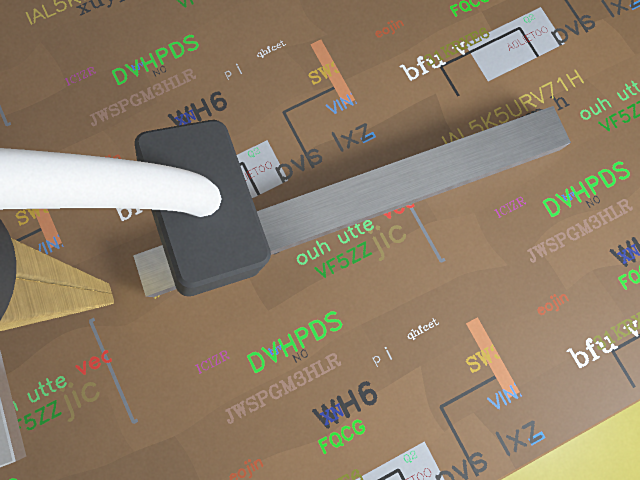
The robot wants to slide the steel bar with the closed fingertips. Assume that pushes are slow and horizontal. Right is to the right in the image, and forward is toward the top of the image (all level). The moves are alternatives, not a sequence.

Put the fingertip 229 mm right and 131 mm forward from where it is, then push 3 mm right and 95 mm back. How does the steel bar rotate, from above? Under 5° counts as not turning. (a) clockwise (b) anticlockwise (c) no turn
a

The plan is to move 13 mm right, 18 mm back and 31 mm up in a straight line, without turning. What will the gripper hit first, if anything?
Nothing

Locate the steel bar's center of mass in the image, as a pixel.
(355, 200)

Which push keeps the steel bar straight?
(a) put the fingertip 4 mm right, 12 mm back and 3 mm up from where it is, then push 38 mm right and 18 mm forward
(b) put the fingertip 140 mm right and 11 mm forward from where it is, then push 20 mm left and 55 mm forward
(a)

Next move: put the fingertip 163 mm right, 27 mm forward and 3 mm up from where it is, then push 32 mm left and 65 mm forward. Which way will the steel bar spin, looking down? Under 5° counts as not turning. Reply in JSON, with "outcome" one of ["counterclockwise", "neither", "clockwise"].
{"outcome": "counterclockwise"}

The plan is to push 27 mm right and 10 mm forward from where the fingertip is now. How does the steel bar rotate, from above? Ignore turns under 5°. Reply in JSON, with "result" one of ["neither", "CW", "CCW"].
{"result": "neither"}
